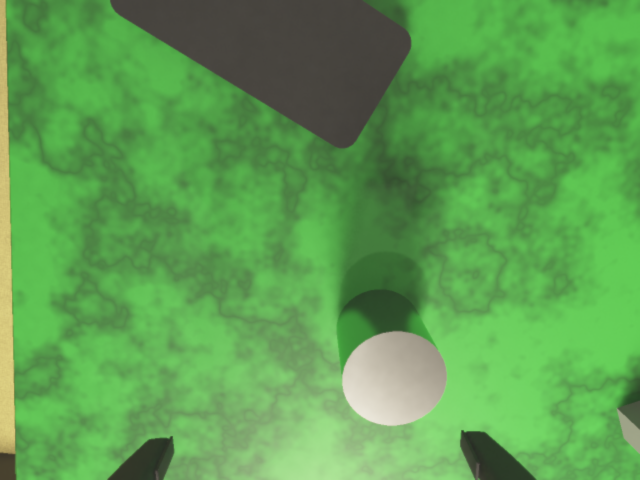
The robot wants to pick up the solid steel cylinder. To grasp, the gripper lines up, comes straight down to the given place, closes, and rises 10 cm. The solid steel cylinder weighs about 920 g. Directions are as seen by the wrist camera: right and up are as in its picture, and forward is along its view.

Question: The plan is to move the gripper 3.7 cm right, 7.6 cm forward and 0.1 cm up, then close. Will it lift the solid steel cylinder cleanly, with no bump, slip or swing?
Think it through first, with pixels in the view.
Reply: Open fingertips: (295, 374) and (487, 370)
Their height above the table: 5.2 cm
Way in: clear.
The fingers overlap it by 0.5 cm from their tips.
Width at the pads: 5.0 cm
Once gripped, the pads press on it head-on.
Weight: about 920 g
Center of mass: (385, 351), 0.1 cm horizontally from the middle of where it's gripped
The pads can hold that.
Answer: Yes.
